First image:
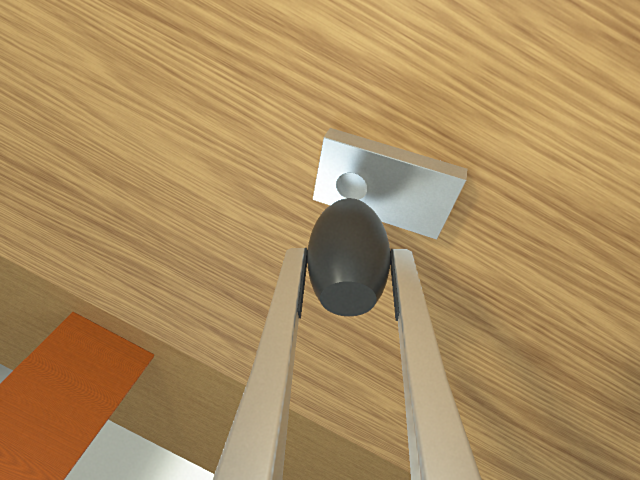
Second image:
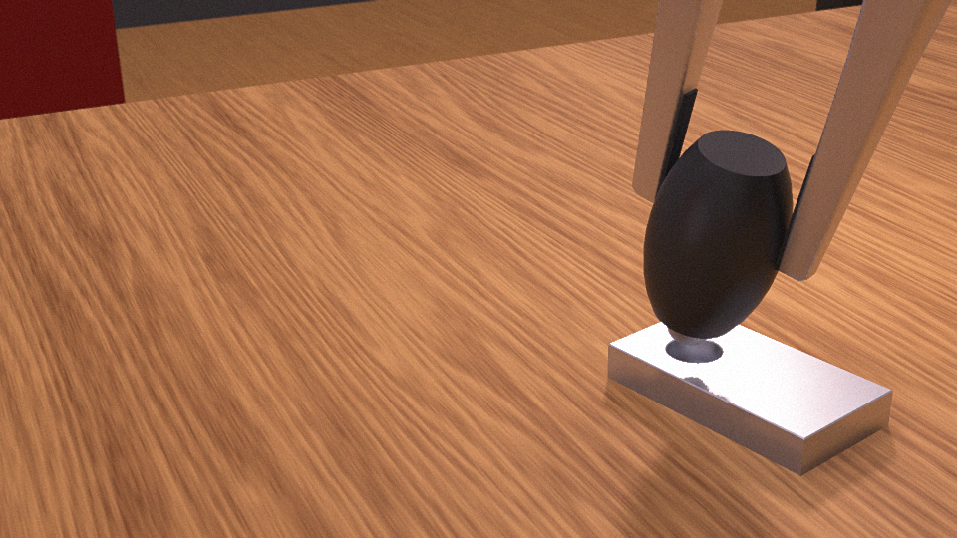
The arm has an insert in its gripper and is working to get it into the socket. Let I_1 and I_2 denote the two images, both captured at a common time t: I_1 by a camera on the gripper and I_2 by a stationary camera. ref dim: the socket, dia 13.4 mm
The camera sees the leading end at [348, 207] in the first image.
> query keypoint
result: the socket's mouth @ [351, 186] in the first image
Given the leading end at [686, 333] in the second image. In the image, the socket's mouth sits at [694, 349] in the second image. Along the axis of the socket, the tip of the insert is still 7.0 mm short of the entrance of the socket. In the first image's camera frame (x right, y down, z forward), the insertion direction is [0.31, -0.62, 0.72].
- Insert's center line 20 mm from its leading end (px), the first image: [348, 239]
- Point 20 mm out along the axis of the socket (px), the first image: [338, 213]
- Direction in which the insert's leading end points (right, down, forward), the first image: [0.06, -0.69, 0.72]
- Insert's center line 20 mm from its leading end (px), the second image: [707, 264]
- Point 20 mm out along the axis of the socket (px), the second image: [698, 274]
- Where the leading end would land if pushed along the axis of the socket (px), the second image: [685, 359]
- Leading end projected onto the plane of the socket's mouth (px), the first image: [353, 198]
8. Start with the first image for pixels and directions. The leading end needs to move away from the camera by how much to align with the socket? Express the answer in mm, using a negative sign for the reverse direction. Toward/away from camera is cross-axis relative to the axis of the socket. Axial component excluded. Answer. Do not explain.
-5.1
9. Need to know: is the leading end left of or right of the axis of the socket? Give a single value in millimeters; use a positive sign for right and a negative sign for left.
2.8
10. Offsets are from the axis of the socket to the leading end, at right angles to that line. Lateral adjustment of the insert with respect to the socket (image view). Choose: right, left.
Left
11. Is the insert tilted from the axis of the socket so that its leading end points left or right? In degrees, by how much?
15° left
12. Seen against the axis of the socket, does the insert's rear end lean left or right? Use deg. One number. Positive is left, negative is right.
-15
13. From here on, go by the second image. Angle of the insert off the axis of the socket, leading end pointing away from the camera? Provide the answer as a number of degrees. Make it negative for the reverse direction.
10
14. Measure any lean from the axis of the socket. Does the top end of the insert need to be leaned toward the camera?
No
